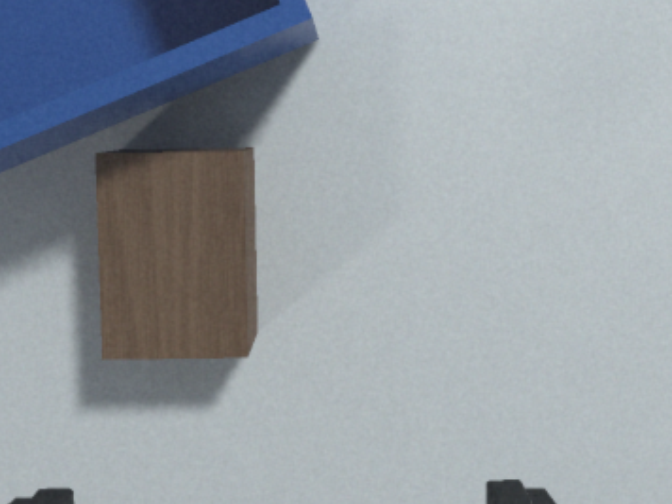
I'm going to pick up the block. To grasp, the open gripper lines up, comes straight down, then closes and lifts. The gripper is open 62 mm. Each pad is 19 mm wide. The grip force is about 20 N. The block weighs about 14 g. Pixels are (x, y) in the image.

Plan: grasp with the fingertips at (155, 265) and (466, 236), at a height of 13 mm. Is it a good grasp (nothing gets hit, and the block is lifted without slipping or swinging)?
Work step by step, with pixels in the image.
Way in: a finger hits the block at (114, 221).
Answer: No.
